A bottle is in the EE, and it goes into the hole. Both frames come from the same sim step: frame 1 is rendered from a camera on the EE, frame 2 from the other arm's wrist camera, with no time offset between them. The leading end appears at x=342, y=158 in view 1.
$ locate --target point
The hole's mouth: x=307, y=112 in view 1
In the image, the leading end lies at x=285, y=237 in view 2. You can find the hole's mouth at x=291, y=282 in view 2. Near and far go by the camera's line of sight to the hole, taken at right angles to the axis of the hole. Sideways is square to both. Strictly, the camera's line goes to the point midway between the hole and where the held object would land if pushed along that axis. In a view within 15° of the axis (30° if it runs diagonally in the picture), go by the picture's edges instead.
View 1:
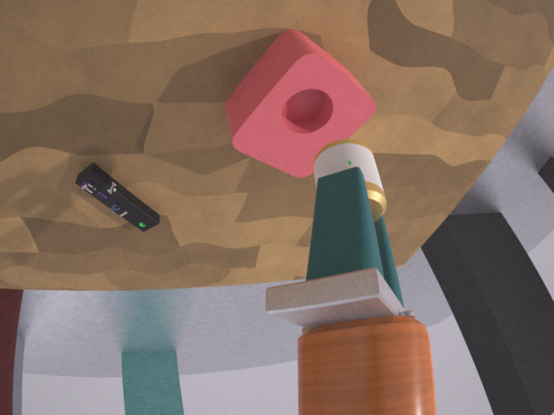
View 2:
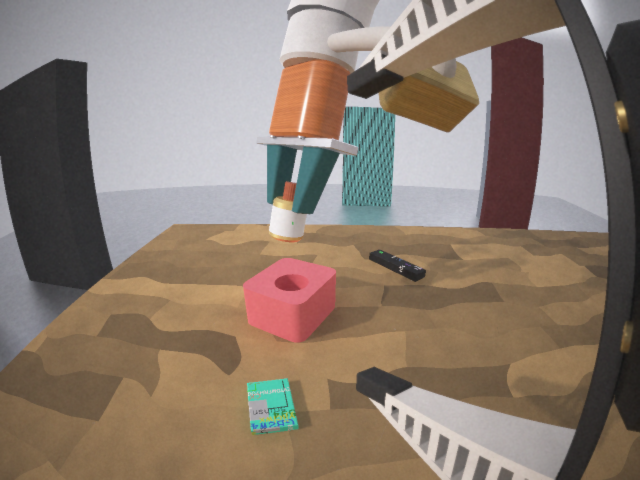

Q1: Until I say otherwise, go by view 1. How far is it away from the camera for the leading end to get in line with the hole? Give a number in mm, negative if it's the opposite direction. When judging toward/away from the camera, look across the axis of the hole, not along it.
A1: 0.3
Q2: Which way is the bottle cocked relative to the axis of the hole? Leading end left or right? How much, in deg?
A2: Right, 12°
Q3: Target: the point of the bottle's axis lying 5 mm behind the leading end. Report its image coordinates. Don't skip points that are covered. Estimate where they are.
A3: x=344, y=166
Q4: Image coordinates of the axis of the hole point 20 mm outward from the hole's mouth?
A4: x=320, y=135
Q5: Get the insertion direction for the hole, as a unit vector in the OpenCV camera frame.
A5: [-0.22, -0.75, 0.62]
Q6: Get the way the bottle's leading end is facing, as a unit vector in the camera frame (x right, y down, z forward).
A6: [-0.02, -0.81, 0.58]
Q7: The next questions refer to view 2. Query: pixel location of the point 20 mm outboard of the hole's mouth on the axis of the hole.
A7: x=290, y=260
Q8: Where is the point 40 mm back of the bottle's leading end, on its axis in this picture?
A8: x=293, y=185
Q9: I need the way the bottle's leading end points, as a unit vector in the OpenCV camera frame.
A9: [-0.18, 0.95, 0.26]
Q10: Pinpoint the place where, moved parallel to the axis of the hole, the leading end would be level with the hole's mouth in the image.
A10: x=287, y=283
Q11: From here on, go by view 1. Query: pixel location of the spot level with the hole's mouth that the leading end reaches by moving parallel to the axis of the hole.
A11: x=314, y=108
